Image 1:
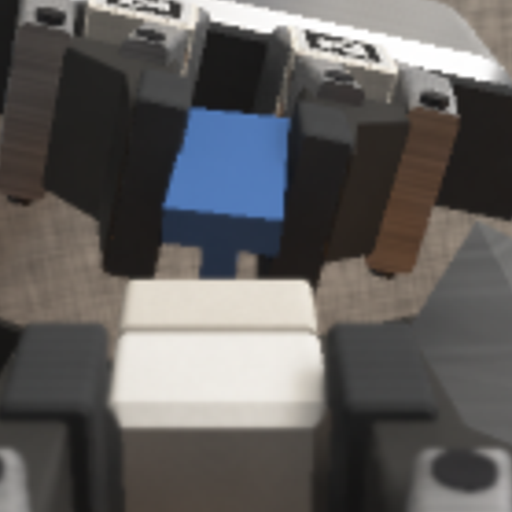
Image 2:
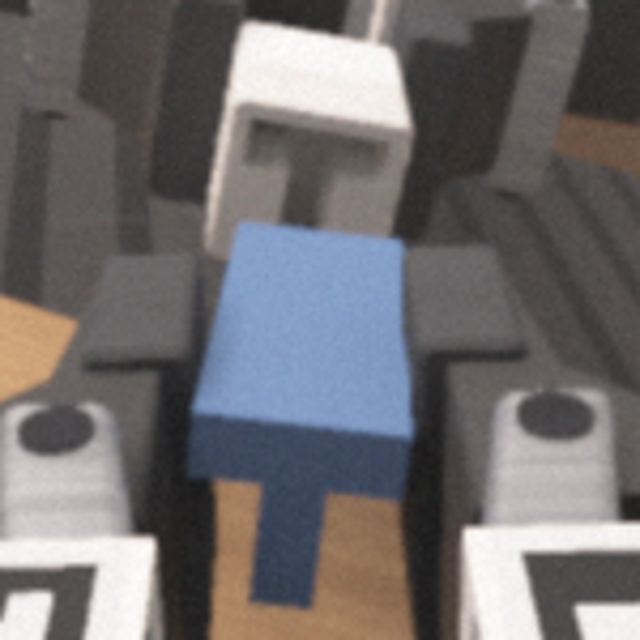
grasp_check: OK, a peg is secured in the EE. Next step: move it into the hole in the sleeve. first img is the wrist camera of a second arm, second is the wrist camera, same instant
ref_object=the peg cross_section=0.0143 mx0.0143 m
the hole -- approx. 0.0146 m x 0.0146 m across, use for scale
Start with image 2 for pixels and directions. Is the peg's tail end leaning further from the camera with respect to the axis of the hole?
no

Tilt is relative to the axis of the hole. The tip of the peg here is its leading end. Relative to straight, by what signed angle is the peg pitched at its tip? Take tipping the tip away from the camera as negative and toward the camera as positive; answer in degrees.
-4°

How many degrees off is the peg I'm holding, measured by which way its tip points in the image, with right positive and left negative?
3°

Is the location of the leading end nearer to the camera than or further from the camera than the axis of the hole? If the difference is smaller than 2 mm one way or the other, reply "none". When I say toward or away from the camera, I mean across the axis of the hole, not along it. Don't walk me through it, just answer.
none

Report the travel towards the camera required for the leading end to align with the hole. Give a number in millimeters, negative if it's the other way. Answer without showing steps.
0.0

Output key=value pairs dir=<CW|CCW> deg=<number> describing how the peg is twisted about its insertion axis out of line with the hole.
dir=CCW deg=5
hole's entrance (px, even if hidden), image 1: (217, 359)
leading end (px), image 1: (218, 266)
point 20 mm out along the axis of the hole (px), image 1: (217, 279)
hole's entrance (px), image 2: (307, 194)
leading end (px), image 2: (311, 304)
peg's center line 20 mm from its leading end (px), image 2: (300, 415)
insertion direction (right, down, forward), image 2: [-0.02, -0.41, 0.91]
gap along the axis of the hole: 23.8 mm
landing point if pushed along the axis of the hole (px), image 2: (307, 194)
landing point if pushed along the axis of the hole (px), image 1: (218, 359)
